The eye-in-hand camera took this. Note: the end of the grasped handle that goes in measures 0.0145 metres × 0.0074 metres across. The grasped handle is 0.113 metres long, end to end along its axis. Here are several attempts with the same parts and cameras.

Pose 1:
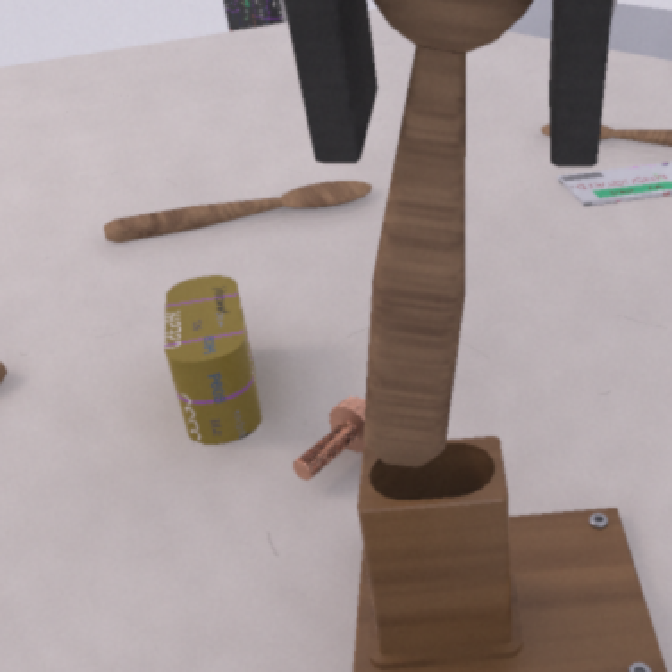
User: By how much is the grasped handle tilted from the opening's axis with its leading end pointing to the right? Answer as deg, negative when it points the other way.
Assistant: -8.6

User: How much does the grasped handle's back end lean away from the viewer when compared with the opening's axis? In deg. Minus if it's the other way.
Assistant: -5.0

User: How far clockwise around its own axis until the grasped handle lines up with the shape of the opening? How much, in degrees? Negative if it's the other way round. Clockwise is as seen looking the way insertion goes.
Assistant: -6.5
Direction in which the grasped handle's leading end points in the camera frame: [-0.14, 0.82, 0.56]

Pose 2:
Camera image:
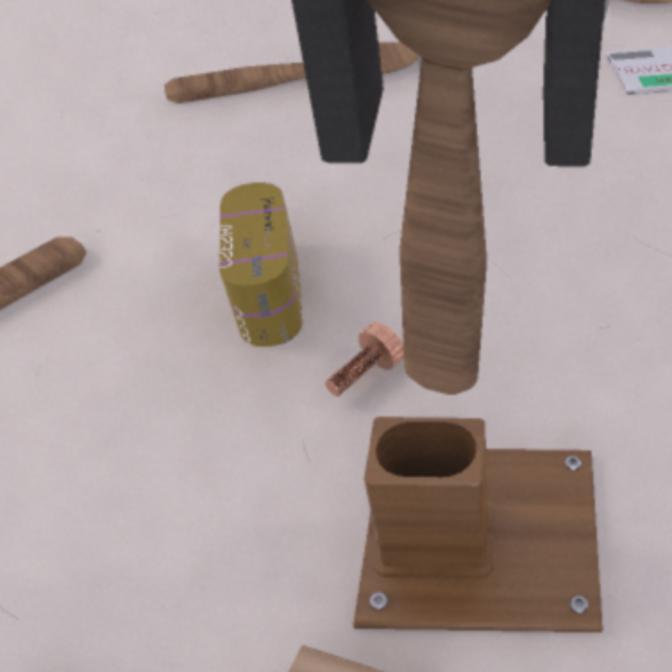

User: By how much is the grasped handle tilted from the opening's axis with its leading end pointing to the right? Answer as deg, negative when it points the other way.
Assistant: -3.2

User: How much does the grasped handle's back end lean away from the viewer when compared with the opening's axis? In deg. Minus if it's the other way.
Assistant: -6.3

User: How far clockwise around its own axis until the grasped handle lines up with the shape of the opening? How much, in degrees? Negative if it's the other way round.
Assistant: -13.7
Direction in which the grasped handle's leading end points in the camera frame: [-0.08, 0.61, 0.79]

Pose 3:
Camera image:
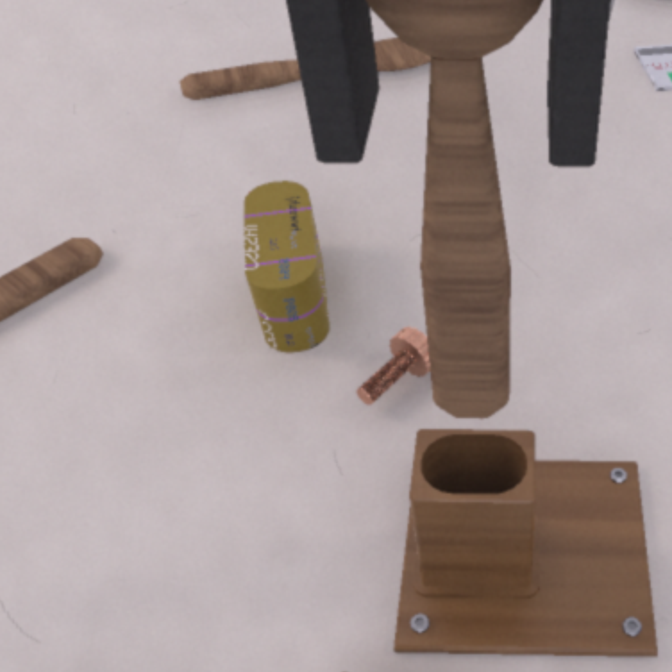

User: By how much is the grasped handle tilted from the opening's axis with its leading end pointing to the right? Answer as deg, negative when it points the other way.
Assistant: 0.0

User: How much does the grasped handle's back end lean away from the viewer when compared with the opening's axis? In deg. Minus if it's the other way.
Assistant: 0.0

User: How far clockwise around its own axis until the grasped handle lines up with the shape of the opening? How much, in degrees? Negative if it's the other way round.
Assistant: 0.0
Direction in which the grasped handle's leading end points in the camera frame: [-0.01, 0.69, 0.73]

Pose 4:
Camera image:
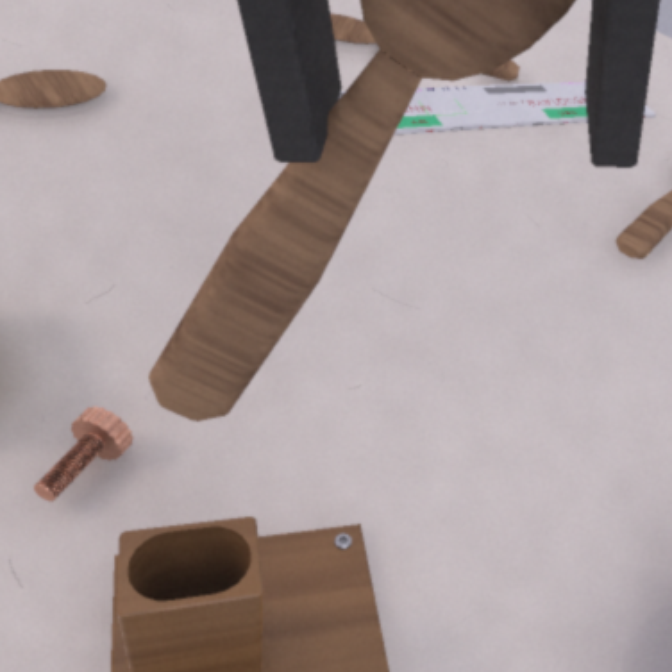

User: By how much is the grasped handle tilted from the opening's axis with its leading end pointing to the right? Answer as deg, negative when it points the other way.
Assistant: -24.7

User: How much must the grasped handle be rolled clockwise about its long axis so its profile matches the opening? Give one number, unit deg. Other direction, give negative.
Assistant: -17.4
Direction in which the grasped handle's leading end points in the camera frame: [-0.59, 0.66, 0.47]

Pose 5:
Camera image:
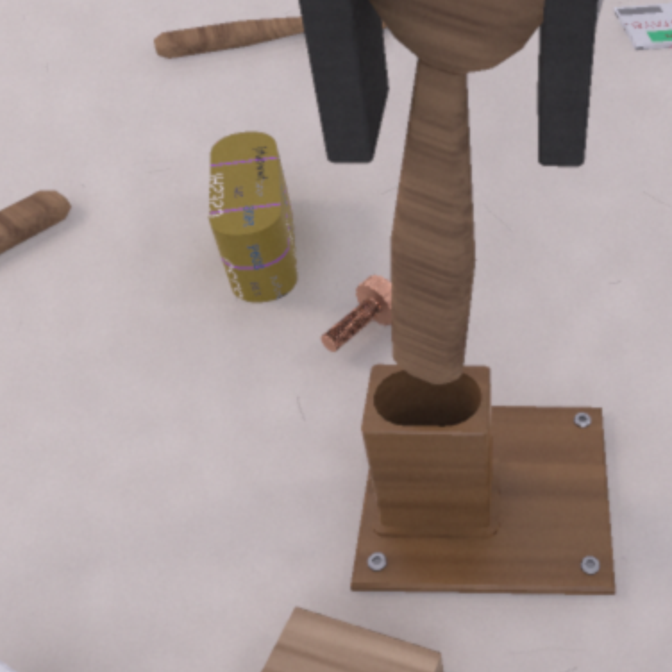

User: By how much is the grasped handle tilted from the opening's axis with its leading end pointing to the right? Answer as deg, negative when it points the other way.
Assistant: -4.7

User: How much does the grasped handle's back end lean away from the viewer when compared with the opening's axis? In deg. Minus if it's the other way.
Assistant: -8.4

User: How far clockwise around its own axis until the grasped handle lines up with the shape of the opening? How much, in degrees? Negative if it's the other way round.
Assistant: -20.2
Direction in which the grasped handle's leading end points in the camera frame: [-0.11, 0.57, 0.82]

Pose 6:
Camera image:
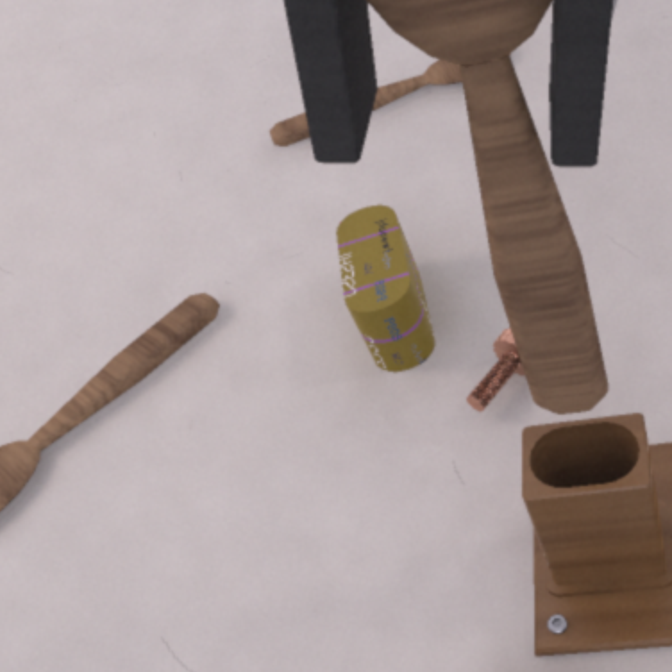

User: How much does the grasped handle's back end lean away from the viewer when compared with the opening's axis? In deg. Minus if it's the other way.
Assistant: -0.4

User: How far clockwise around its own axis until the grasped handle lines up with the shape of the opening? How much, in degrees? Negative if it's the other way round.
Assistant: 0.0
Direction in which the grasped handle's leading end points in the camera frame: [0.21, 0.67, 0.71]

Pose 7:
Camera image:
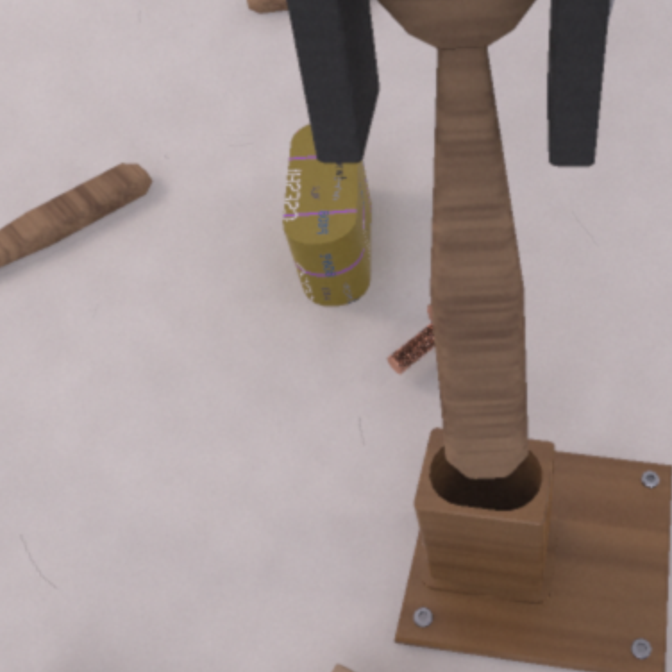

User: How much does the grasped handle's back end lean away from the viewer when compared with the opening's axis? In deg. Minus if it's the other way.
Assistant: +21.4

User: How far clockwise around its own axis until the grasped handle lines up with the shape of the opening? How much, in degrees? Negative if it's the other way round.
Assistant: +11.1
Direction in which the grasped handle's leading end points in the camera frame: [0.03, 0.85, 0.53]

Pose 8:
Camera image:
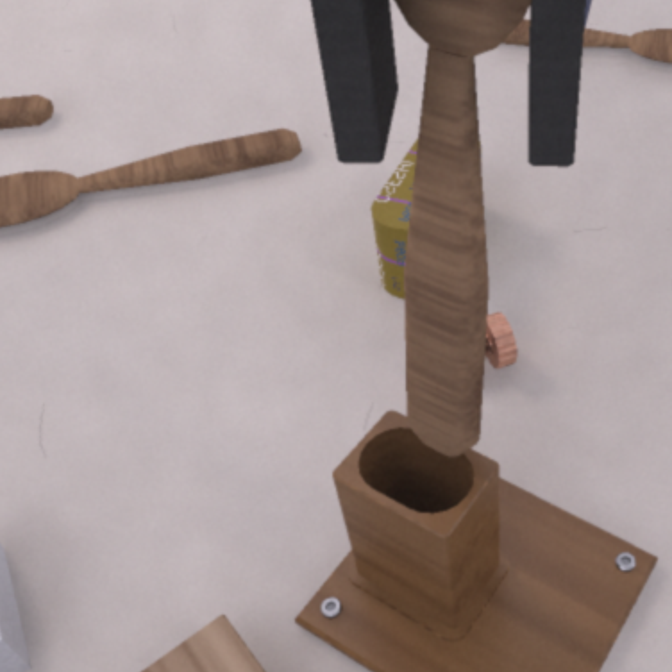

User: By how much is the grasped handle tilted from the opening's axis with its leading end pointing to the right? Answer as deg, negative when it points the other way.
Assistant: -4.6

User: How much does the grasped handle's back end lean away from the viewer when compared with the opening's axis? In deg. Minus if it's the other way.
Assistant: +7.5

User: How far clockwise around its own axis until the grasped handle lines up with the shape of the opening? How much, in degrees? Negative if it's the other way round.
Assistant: -1.0
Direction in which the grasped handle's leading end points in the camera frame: [-0.07, 0.78, 0.62]
